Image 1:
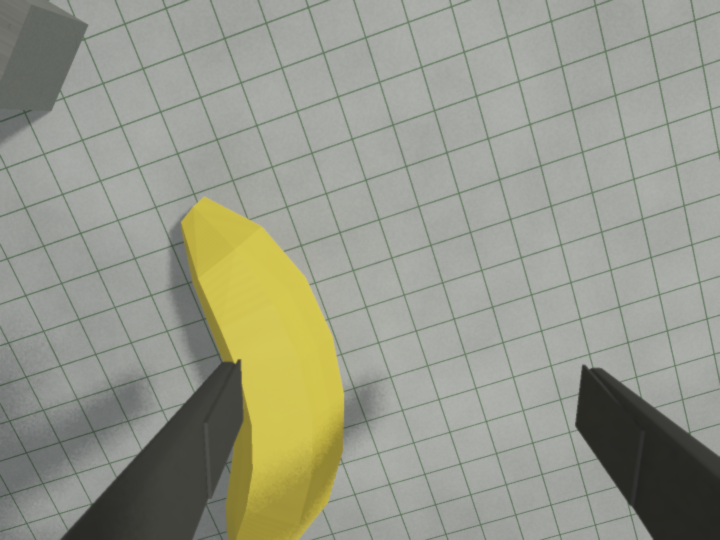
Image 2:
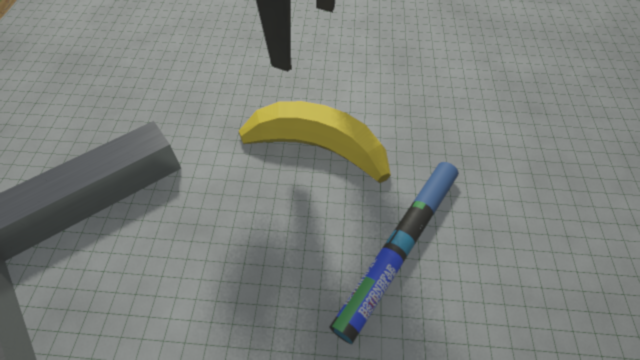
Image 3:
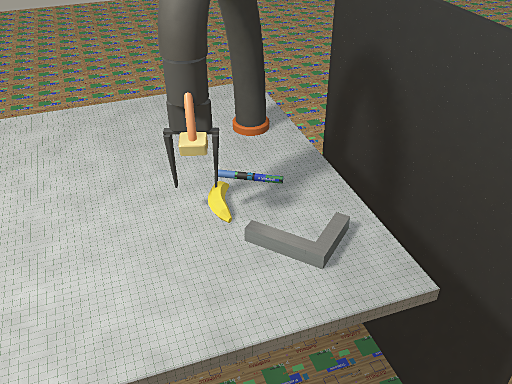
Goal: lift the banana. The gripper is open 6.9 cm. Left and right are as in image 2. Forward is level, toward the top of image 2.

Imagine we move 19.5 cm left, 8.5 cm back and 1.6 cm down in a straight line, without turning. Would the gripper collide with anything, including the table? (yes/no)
no
